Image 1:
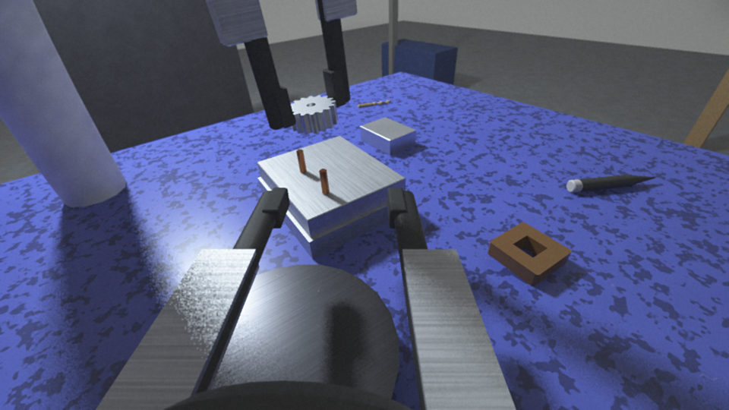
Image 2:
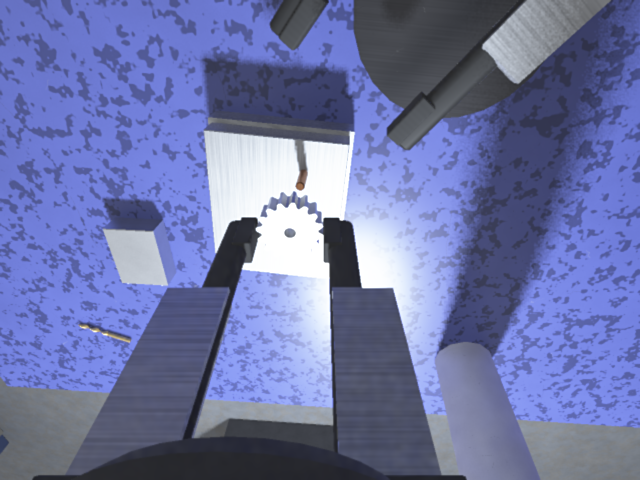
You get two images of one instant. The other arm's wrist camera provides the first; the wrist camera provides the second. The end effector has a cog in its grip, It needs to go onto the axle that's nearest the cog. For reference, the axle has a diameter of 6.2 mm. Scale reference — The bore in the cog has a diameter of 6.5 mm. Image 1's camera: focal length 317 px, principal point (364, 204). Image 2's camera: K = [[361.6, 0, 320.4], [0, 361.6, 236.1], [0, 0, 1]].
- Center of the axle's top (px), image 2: (299, 186)
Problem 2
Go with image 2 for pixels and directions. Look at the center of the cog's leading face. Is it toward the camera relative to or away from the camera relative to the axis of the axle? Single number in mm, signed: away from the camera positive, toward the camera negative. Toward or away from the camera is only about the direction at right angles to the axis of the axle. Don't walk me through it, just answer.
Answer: +1.6
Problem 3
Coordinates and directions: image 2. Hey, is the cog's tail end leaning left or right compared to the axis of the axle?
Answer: Right
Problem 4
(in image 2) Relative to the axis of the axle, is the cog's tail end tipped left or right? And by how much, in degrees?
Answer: 3.7° right
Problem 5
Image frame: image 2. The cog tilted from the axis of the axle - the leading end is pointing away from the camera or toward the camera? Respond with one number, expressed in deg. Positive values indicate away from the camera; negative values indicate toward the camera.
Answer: +1.3
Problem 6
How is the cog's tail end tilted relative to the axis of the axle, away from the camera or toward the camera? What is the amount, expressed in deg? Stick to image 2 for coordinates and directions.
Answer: 1.3° toward
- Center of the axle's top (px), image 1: (322, 170)
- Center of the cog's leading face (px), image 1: (315, 123)
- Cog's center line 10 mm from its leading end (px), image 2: (290, 229)
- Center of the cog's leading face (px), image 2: (291, 219)
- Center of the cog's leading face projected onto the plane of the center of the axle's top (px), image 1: (321, 169)
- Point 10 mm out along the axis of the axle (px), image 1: (321, 158)
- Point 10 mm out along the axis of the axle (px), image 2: (298, 194)
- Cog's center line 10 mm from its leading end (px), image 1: (312, 110)
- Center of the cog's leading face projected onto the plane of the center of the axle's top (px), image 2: (300, 189)
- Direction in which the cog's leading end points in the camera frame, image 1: [0.09, 0.77, 0.63]
